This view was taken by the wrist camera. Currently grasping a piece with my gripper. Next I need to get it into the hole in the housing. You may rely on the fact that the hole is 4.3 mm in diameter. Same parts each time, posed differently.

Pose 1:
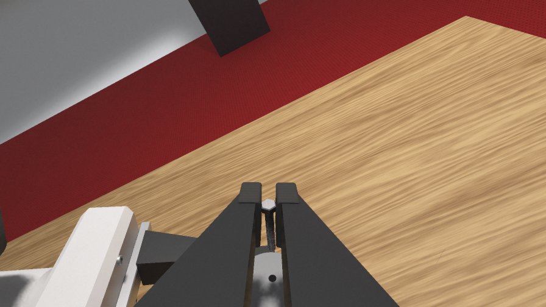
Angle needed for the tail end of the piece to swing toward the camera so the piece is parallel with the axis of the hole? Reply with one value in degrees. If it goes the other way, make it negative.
-1

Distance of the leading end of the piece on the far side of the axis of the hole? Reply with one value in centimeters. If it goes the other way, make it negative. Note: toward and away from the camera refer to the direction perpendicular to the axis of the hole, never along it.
0.00

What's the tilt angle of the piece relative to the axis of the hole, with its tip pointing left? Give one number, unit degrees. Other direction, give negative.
-2
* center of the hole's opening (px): (272, 278)
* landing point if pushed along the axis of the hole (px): (272, 278)
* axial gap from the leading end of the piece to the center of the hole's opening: 2.55 cm

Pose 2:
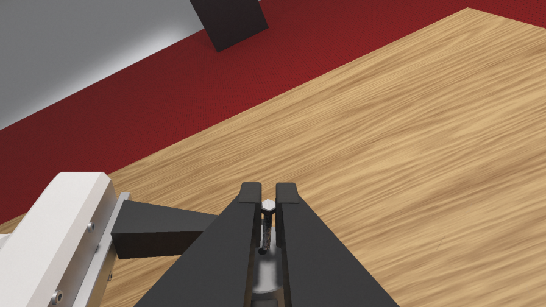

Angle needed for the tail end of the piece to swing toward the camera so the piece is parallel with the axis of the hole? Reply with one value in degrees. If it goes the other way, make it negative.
-3

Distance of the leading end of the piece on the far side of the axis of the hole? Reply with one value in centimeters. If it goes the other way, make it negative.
0.22

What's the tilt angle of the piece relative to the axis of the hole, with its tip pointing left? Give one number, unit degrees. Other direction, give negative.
2
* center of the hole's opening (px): (262, 251)
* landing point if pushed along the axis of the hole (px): (266, 247)
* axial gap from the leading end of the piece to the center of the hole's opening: 0.02 cm

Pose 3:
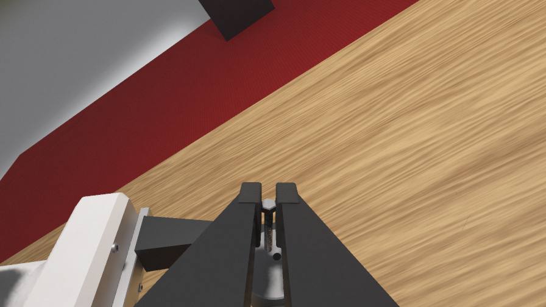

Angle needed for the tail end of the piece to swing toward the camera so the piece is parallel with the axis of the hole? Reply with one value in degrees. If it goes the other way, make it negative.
3

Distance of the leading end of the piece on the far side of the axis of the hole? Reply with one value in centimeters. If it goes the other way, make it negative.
0.09

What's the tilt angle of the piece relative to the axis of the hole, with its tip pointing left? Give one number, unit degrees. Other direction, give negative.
8
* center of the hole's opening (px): (276, 256)
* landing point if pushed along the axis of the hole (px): (269, 256)
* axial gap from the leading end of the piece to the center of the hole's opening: 0.65 cm

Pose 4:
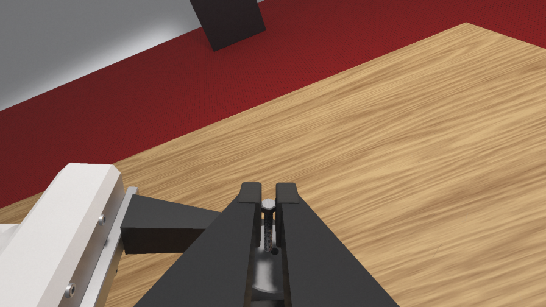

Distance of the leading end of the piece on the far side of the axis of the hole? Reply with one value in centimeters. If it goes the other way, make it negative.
0.05

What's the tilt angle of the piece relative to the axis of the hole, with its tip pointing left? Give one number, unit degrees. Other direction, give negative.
-4
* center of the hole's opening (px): (274, 251)
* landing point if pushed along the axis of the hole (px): (268, 249)
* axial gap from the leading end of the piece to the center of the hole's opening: 0.03 cm

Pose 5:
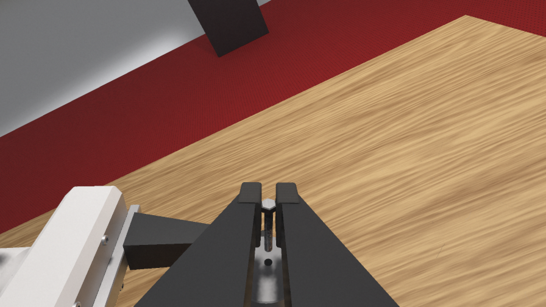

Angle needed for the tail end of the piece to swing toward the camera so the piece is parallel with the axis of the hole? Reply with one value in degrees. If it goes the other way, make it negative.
0

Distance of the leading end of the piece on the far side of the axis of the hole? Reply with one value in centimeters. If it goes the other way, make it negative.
0.00

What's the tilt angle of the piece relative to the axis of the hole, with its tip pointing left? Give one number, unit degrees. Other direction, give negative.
0
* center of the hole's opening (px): (268, 262)
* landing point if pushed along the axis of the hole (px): (268, 262)
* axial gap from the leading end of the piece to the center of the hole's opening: 1.05 cm

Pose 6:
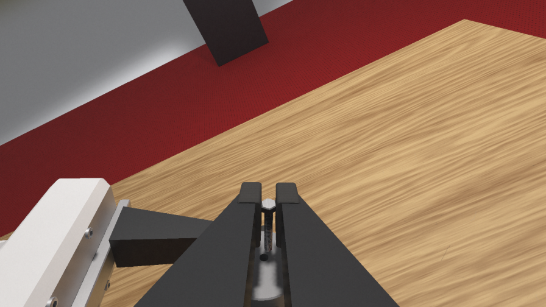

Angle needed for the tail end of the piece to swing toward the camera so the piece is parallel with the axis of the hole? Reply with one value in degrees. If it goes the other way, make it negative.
-2

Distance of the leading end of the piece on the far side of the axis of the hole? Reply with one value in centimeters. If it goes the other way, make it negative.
0.47

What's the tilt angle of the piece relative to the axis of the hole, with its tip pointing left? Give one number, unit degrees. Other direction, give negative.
0
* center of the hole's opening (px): (264, 257)
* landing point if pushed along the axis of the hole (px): (268, 249)
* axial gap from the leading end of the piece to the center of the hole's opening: 0.02 cm

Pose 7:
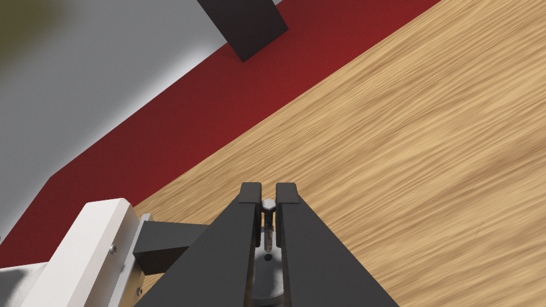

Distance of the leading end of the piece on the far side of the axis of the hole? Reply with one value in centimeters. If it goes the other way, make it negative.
-0.03

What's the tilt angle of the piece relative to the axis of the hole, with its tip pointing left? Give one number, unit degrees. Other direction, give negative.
10
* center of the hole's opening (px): (268, 257)
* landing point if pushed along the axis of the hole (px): (270, 257)
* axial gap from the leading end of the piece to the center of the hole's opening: 0.65 cm

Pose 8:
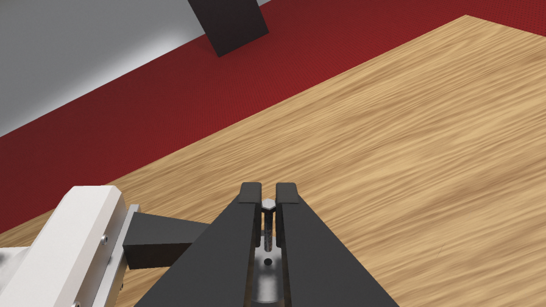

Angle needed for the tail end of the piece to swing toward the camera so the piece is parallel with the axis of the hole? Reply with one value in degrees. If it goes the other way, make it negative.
0

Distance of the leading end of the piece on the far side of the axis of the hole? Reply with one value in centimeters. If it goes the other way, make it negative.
0.00

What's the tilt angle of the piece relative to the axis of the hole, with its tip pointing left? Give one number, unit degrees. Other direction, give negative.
0
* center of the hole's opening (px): (268, 261)
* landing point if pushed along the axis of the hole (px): (268, 261)
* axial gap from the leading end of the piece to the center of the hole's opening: 1.01 cm
